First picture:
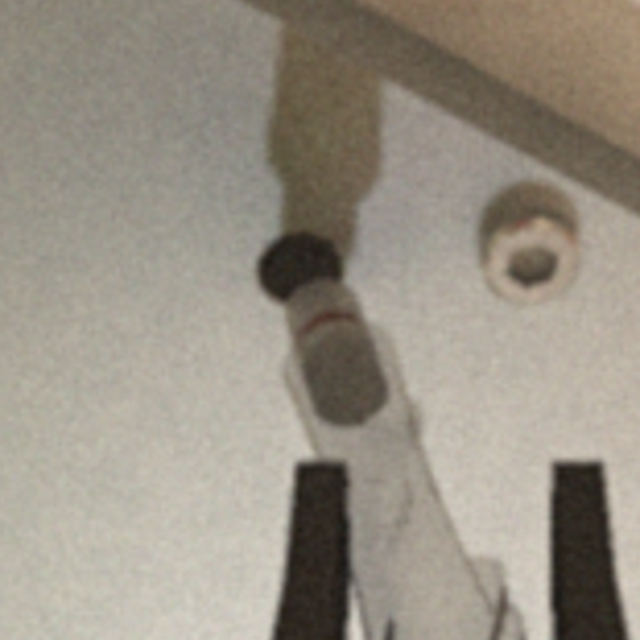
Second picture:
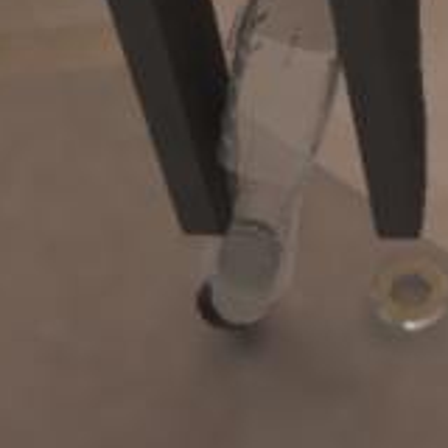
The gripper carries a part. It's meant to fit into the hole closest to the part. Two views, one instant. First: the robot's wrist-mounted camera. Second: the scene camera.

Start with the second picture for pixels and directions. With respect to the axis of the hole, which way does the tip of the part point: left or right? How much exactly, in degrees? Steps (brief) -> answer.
Tip at [240, 299]
30 mm back along its center line: [281, 101]
If it were straight, that would be at [216, 76]
The difference has a component of 61.5 px right
At about 15.36 px/mm, that's 61.5 / 15.36 = 4.0 mm
Its back end leans asin(4.0 / 30) = 8° that way, so its tip points left
Answer: left, 8 degrees

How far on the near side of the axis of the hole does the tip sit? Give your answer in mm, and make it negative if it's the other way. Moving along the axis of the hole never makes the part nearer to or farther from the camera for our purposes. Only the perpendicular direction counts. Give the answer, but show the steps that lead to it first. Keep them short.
The second picture: tip at [240, 299], hole at [231, 299]
The first picture: tip at [320, 306], hole at [301, 270]
Let g be the gap along the axis, d the offset away from the second picture's camera, and s the offset to the right in the second picture
s ≈ 0.7 mm
In the second picture it looks -0.1 mm out along the axis: 0.48 g + 0.88 d = -0.1
In the first picture it looks 2.1 mm out along the axis: 0.54 g - 0.83 d - 0.15 s = 2.1
Solving: g = 2.1 mm, d = -1.3 mm
Answer: +1.3

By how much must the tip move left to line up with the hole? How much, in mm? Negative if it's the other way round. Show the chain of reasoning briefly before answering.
Tip at [240, 299], hole at [231, 299]
Gap along the axis ≈ 2.1 mm
Pushed straight in, it lands at [242, 313]
Its miss has a component of 9.5 px right
Scale that way ≈ 13.46 px/mm
Offset = 9.5 / 13.46 = 0.7 mm
Answer: +0.7

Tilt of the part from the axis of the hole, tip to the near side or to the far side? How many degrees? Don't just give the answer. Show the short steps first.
Tip at [240, 299]
30 mm back along its center line: [281, 101]
If it were straight, that would be at [216, 76]
The difference has a component of 28.8 px to the near side
At about 12.91 px/mm, that's 28.8 / 12.91 = 2.2 mm
Its back end leans asin(2.2 / 30) = 4° that way, so its tip points to the far side
Answer: far side, 4 degrees

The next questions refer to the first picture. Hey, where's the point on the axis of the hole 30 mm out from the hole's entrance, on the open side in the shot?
[327, 604]

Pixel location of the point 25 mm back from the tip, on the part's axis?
[417, 592]

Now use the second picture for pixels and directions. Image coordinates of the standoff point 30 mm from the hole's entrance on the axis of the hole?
[206, 79]

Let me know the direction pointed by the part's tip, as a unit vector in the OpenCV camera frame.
[-0.10, 0.54, 0.84]

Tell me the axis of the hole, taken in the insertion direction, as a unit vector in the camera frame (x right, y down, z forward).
[0.04, 0.59, 0.81]

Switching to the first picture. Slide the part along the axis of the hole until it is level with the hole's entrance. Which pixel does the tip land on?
[318, 286]
